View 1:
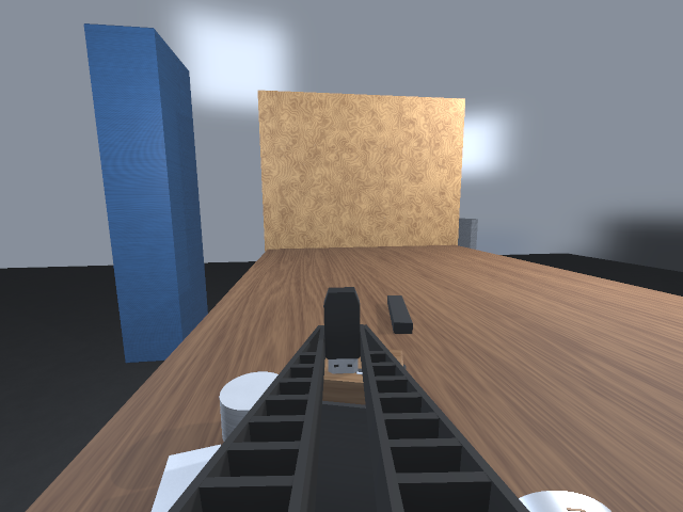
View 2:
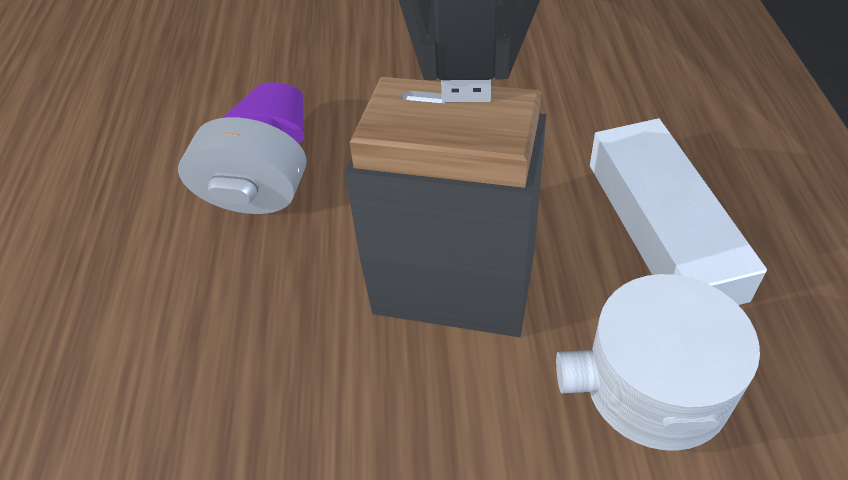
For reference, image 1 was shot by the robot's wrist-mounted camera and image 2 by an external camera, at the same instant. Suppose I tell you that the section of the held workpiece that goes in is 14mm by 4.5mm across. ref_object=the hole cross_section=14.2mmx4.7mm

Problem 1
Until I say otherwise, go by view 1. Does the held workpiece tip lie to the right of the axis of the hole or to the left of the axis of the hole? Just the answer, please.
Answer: left
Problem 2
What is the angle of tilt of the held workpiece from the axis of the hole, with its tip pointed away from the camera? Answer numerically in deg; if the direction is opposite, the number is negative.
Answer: 0
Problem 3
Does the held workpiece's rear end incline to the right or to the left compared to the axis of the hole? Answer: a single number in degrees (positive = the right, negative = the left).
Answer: 0
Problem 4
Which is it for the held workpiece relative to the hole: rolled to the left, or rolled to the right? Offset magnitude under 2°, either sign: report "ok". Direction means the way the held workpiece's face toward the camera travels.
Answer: right
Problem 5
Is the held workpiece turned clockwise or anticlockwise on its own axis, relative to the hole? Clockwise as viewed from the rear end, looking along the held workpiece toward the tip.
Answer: anticlockwise
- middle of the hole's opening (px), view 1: [368, 372]
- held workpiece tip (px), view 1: [343, 371]
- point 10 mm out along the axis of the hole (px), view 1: [368, 352]
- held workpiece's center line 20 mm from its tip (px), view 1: [342, 332]
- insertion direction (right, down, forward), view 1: [0.02, 0.97, 0.22]
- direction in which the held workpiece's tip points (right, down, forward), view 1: [0.02, 0.97, 0.22]
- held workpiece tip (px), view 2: [466, 98]
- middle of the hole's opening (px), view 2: [425, 96]
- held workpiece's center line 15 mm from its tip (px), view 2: [466, 52]
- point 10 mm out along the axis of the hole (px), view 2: [423, 67]
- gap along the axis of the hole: 0.0002 m
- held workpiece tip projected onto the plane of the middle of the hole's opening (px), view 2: [466, 98]
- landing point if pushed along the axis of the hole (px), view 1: [343, 371]
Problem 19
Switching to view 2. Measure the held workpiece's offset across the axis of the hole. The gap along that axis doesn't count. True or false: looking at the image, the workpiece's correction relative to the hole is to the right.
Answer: False
